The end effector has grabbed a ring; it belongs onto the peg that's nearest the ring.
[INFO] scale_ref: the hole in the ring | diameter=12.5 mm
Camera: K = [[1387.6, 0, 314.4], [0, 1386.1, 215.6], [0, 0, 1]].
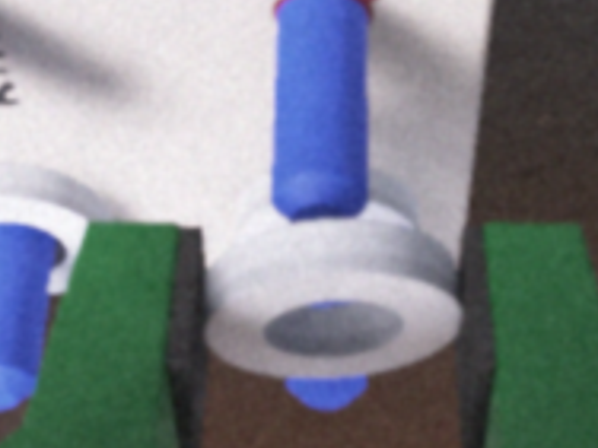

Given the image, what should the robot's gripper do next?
Swing the ring's back end 4° left and 4° toward the camera, pivoting on its leading end. Then push it straight on.
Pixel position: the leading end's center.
[329, 276]
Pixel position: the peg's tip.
[319, 218]
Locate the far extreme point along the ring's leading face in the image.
[328, 327]
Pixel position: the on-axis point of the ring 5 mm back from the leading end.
[333, 327]
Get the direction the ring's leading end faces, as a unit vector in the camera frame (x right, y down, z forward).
[-0.06, -0.88, 0.47]
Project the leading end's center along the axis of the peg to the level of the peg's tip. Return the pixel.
[330, 224]
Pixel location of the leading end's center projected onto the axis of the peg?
[318, 271]
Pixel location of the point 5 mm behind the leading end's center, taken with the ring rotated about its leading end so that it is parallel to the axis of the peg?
[329, 326]
